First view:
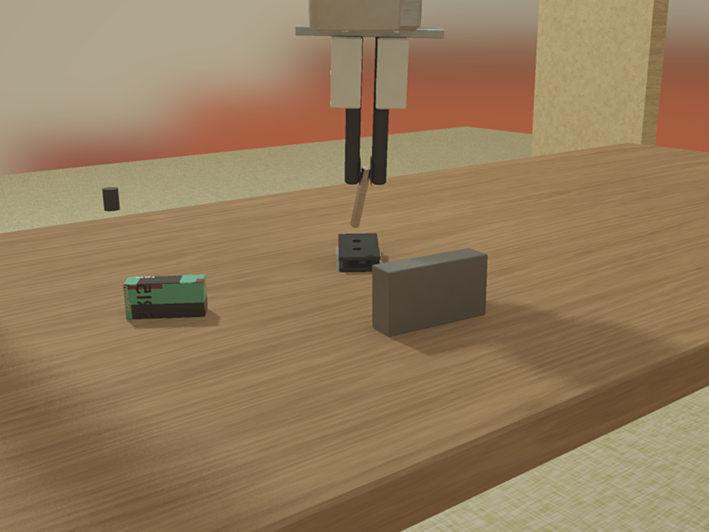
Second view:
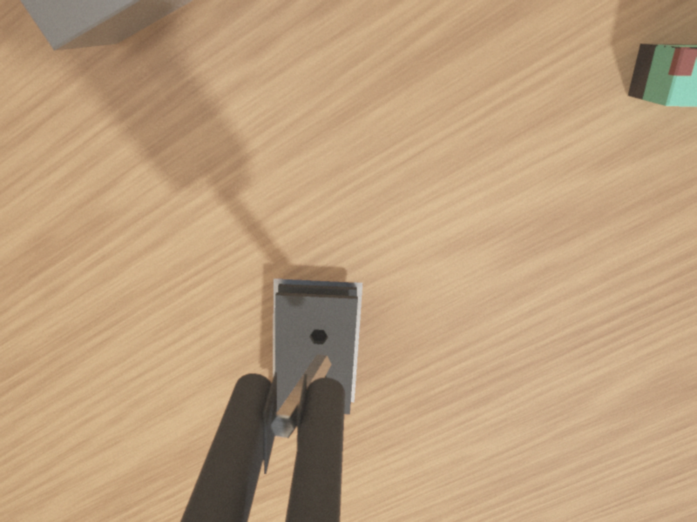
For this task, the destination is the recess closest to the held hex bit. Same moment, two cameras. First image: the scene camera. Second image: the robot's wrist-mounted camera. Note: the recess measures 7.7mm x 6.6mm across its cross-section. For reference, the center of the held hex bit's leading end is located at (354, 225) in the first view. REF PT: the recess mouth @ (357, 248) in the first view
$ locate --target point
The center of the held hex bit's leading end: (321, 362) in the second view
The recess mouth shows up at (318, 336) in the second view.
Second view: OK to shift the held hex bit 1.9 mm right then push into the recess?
Not yet. That move goes the wrong way. Swing the held hex bit's tail end 11° right and 11° farther from the camera, pivoting on its leading end. Shift the held hex bit 1.9 mm left. Then guide it straight in.
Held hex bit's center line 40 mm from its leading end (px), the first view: (364, 179)
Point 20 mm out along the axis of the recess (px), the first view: (357, 224)
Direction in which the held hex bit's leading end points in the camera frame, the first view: [-0.18, 0.83, 0.53]
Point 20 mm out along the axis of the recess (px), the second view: (316, 364)
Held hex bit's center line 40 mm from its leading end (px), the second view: (292, 410)
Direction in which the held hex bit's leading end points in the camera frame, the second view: [0.16, -0.14, 0.98]
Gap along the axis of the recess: 19.0 mm
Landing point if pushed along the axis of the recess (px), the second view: (323, 337)
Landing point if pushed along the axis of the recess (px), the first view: (354, 248)
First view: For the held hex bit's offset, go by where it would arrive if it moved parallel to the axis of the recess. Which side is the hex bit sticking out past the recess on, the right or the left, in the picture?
left
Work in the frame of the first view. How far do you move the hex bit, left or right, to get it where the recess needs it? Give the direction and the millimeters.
1.9 mm right
